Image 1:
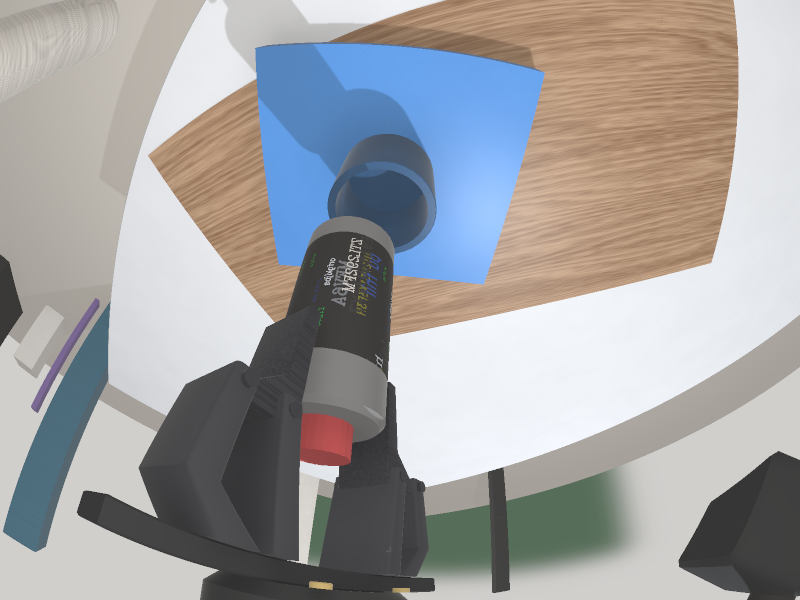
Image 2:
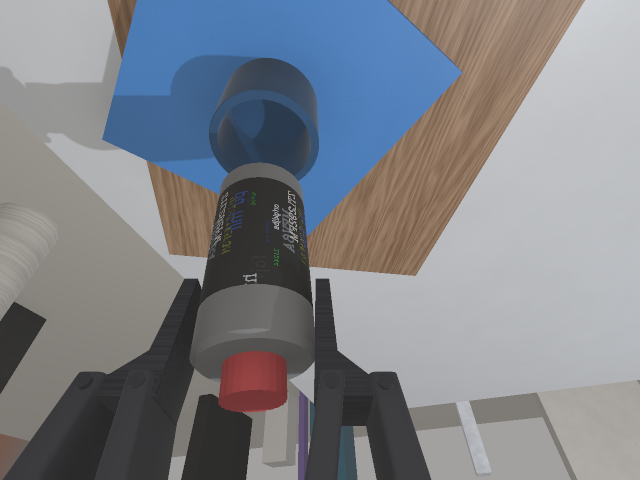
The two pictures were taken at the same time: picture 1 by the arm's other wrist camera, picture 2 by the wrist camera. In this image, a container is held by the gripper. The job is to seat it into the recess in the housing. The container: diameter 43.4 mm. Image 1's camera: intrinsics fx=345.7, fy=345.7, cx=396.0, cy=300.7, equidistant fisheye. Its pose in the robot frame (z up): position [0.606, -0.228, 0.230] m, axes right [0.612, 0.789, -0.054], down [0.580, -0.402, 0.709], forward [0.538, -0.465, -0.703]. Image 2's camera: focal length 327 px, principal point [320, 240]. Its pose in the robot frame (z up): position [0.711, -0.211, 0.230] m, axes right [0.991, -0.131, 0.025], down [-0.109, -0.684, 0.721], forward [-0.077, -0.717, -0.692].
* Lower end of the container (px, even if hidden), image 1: [351, 248]
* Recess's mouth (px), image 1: [381, 211]
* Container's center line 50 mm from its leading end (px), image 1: [337, 328]
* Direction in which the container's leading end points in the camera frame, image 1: [0.03, -0.75, 0.66]
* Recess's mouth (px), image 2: [264, 145]
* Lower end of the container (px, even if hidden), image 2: [262, 195]
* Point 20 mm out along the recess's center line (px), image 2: [261, 165]
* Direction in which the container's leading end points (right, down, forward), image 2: [-0.09, -0.73, 0.68]
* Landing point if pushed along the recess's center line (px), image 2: [266, 167]
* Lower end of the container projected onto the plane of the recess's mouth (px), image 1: [359, 221]

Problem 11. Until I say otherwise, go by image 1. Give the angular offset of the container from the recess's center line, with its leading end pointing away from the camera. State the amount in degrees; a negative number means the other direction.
-3

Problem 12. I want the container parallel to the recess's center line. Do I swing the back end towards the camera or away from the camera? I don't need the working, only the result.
Towards

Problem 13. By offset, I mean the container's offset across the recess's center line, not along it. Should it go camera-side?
Yes.

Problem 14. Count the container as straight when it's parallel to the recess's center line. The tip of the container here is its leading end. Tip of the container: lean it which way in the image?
Right
